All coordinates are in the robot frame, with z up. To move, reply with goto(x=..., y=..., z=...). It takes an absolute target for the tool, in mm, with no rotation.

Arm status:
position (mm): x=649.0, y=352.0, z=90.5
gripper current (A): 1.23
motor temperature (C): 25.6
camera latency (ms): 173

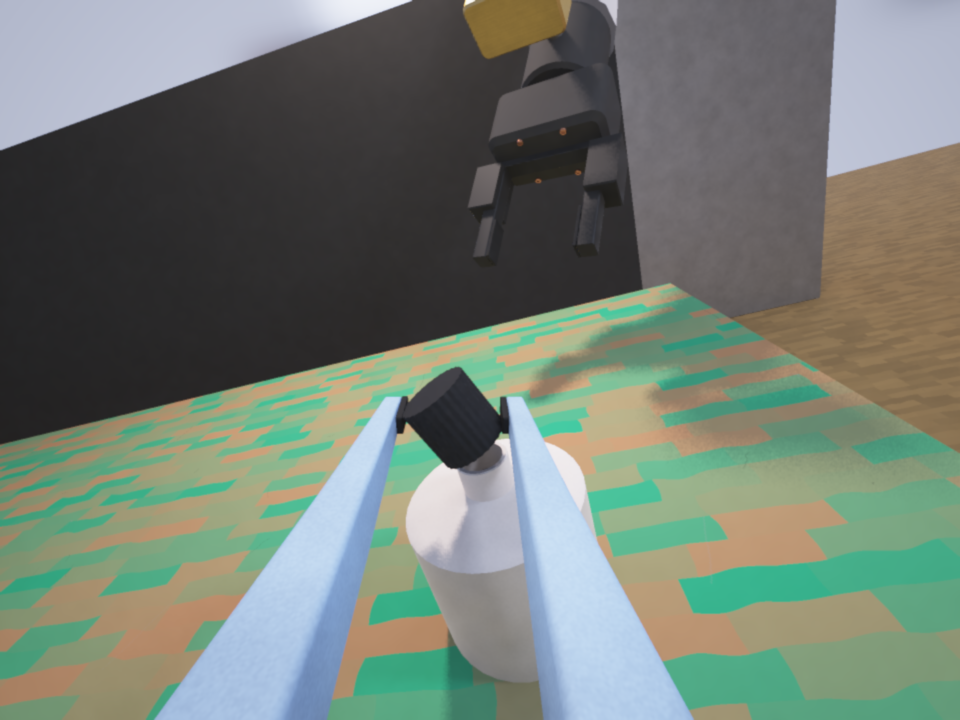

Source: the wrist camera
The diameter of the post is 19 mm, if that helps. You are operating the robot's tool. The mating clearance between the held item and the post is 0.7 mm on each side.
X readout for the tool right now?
649.0
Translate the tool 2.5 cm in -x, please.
goto(x=624.0, y=352.0, z=90.5)
